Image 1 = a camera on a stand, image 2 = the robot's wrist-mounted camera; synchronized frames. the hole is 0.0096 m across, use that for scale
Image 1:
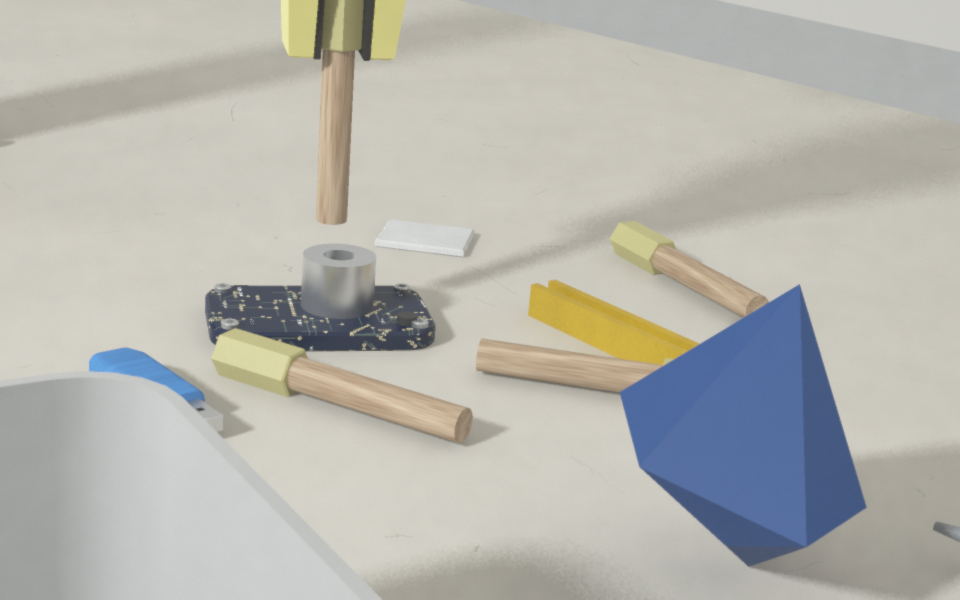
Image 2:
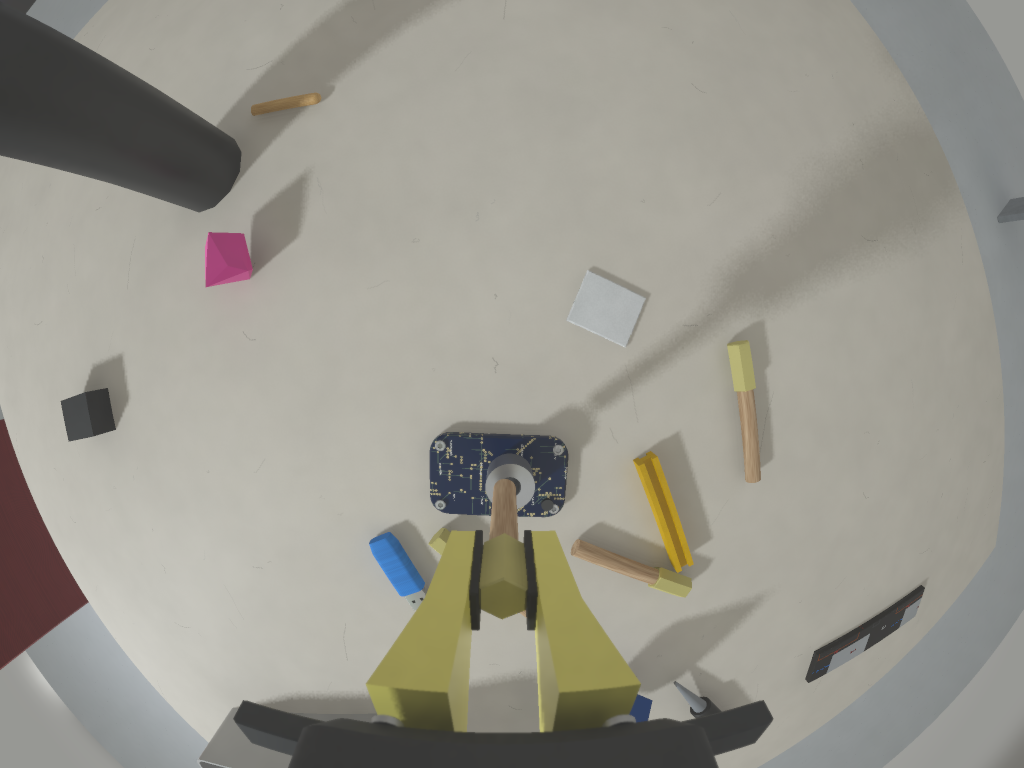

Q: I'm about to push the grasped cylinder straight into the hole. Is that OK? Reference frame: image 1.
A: Not yet. Move the grasped cylinder 3.0 mm to the right and 2.5 mm nearer to the camera. Then slide it straight in.
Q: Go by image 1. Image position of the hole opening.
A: (339, 255)
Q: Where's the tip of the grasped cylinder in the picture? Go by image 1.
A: (331, 219)
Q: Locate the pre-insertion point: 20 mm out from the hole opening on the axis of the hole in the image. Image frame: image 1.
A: (343, 190)
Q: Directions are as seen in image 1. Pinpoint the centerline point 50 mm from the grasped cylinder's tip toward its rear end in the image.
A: (338, 53)
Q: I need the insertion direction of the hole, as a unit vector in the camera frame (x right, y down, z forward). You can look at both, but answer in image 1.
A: [-0.08, 0.94, 0.34]
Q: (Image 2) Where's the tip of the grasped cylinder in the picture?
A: (504, 489)
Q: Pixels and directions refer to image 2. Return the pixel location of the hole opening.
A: (510, 487)
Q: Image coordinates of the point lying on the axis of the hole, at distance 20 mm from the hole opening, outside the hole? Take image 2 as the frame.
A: (511, 505)
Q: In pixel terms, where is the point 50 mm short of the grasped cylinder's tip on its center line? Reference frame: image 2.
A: (503, 549)
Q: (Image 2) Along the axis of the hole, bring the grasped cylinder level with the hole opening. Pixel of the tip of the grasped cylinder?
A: (504, 481)
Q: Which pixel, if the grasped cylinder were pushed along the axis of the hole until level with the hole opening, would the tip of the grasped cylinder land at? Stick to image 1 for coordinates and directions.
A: (329, 251)
